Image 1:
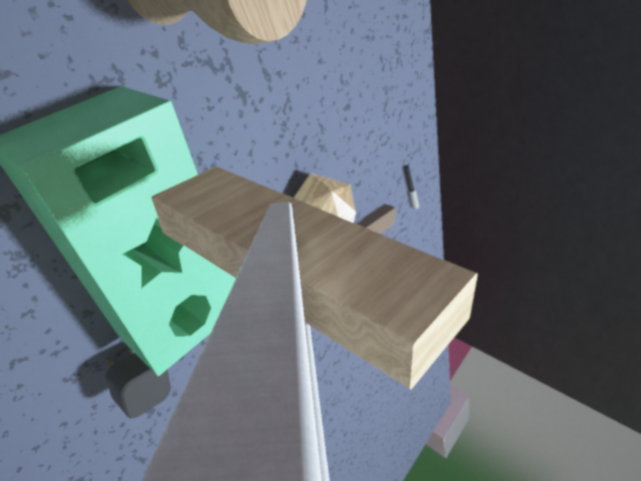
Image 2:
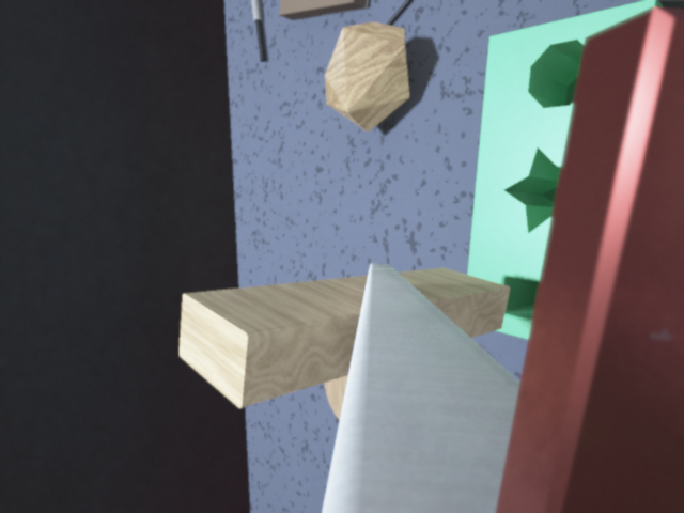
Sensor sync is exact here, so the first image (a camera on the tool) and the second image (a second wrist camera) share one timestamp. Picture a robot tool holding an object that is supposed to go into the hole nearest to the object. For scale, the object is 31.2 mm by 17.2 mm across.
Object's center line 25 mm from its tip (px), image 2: (433, 303)
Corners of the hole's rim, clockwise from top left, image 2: (503, 275), (573, 287), (568, 329), (499, 313)
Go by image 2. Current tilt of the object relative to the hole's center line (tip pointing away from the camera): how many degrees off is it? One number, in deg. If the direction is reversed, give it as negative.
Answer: 0
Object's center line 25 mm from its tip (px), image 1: (228, 218)
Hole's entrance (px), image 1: (119, 170)
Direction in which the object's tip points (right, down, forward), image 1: [-0.74, -0.35, 0.57]
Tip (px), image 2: (470, 296)
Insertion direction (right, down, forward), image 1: [-0.74, -0.35, 0.57]
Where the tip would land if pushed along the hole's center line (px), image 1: (138, 172)
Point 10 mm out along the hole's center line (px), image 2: (524, 303)
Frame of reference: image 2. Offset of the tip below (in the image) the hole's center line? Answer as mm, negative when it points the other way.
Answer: -7.5
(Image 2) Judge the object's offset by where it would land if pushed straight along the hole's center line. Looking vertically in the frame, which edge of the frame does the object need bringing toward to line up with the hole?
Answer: The bottom edge
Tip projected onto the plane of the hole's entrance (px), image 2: (519, 287)
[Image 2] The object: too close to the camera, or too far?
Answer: Too far
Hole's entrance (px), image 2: (534, 301)
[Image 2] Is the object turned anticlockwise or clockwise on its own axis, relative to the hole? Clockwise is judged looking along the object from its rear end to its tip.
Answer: Clockwise
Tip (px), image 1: (190, 198)
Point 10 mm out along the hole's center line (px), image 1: (129, 176)
